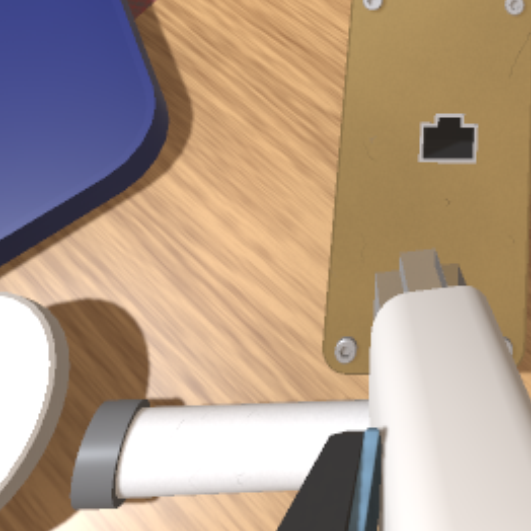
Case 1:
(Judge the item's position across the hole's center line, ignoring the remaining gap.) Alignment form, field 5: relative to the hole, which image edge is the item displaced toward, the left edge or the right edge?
Left edge
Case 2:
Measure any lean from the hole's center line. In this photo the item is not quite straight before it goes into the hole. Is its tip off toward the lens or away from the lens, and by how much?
Away from the lens, 1.8°
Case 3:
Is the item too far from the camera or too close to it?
Too far from the camera, by 1.5 mm.
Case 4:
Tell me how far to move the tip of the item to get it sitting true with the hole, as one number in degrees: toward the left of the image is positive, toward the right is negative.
-10.5°
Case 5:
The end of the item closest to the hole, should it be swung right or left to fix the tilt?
It should be swung right.
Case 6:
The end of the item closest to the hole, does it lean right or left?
It leans left.
